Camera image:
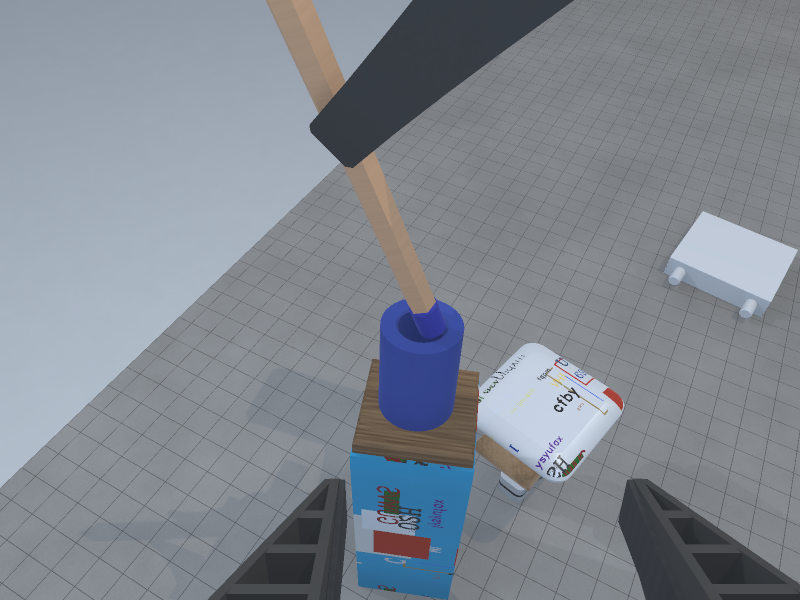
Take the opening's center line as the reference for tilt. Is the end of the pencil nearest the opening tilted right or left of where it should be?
right

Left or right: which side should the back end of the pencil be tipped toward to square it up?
Right

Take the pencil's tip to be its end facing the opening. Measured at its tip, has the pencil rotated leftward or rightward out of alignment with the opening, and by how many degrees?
Rightward, 18°

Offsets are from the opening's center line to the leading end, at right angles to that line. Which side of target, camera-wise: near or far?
Near.

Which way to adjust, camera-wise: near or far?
Far.

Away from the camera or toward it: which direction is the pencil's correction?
Away from the camera.

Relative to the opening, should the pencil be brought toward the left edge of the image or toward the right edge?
It should be brought toward the left edge.

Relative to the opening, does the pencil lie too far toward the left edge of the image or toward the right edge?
It lies too far toward the right edge.

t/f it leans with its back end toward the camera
true

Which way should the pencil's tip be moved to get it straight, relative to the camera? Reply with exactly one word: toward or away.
toward

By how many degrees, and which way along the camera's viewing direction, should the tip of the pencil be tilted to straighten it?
13° toward the camera
